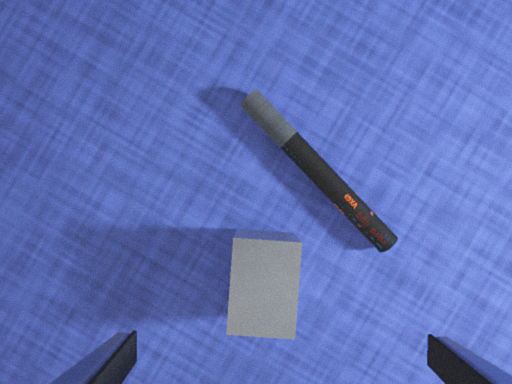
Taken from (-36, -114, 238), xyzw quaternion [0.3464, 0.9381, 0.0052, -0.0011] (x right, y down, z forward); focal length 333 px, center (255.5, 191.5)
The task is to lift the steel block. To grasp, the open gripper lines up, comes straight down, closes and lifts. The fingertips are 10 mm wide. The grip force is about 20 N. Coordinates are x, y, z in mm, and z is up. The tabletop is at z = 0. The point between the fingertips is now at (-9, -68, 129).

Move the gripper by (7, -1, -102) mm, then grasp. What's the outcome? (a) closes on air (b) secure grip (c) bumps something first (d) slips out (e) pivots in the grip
b

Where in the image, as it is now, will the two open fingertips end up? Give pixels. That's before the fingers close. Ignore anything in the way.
(183, 275) and (333, 277)
